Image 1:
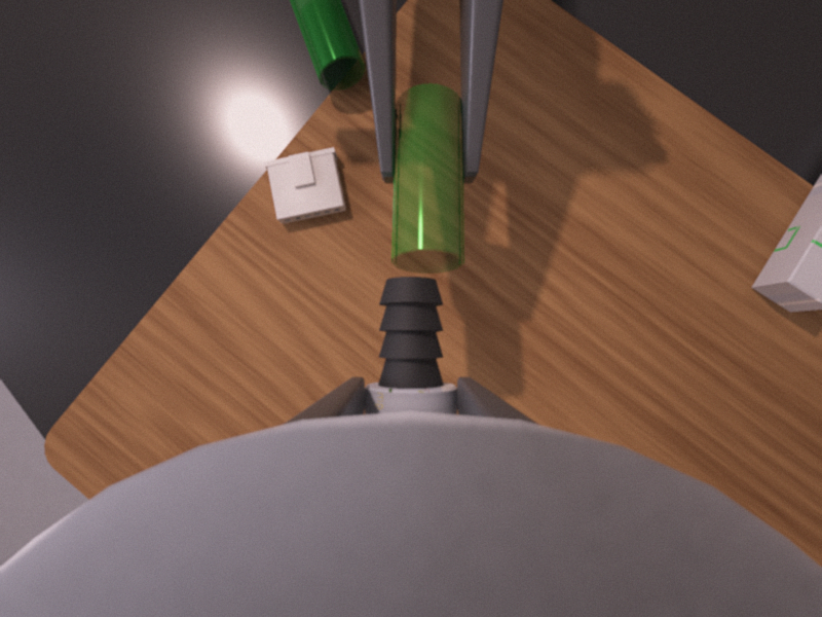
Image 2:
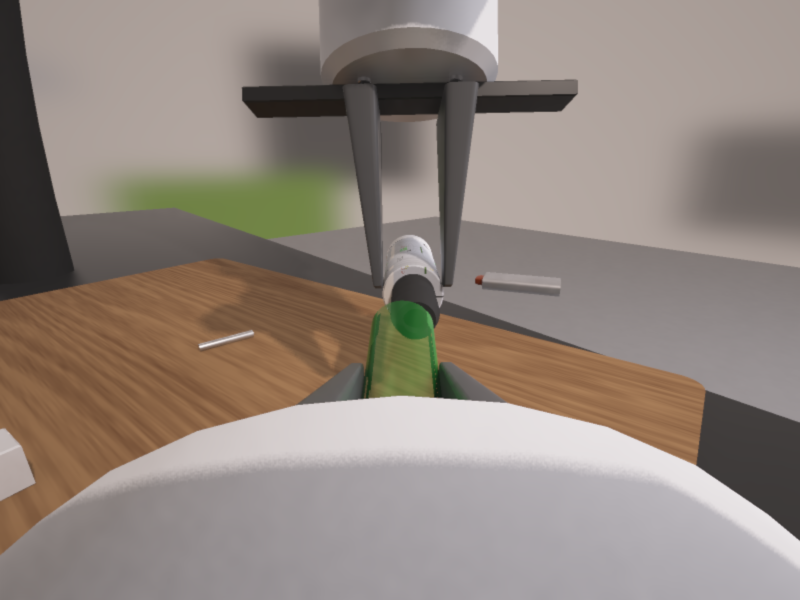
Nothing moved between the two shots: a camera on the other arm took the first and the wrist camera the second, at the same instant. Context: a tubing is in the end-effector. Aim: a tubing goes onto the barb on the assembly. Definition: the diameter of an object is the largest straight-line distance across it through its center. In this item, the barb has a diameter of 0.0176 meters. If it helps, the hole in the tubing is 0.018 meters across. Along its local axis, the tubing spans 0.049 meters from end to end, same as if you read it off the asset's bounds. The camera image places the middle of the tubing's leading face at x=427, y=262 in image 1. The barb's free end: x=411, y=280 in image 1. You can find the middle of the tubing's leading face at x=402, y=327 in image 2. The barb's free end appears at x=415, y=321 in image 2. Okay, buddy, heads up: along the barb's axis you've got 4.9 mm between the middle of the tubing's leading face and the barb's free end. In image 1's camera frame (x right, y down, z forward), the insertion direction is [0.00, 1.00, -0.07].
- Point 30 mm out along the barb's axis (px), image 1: x=411, y=173
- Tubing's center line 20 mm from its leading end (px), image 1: x=428, y=196
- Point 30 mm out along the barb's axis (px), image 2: x=420, y=363
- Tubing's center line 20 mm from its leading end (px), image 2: x=402, y=364
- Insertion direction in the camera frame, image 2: [0.00, -0.32, 0.95]
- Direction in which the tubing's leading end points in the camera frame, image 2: [0.01, -0.46, 0.89]
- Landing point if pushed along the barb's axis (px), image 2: x=402, y=322
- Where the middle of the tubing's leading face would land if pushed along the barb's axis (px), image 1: x=427, y=280
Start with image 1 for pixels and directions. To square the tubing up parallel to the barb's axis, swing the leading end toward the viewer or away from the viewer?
Away
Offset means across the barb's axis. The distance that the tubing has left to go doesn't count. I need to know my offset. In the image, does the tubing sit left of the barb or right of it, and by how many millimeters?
Right of it, 4.6 mm
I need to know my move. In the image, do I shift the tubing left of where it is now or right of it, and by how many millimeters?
Left of it, 4.6 mm
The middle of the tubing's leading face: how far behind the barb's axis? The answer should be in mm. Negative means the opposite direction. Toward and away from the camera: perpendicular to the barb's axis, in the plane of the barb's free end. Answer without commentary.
0.3
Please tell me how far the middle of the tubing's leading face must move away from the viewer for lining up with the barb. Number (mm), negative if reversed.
-0.3
